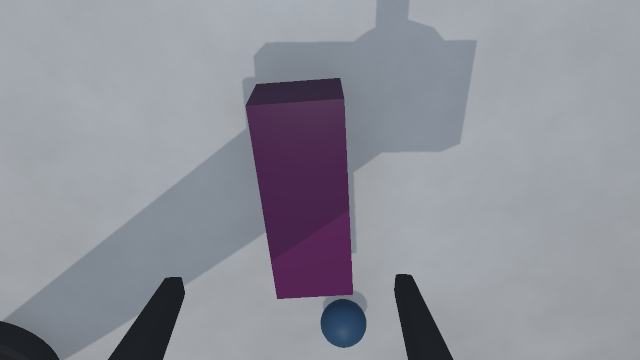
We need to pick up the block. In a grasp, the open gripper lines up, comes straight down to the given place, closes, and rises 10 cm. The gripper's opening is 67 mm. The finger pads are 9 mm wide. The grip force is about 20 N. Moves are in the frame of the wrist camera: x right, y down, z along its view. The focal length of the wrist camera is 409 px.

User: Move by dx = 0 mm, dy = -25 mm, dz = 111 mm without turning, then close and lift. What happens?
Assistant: It's held firmly, and lifts cleanly.

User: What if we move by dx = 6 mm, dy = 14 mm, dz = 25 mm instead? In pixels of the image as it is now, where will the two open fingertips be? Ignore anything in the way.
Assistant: (220, 304) and (397, 302)

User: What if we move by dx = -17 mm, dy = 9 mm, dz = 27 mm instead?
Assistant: (163, 291) and (338, 289)
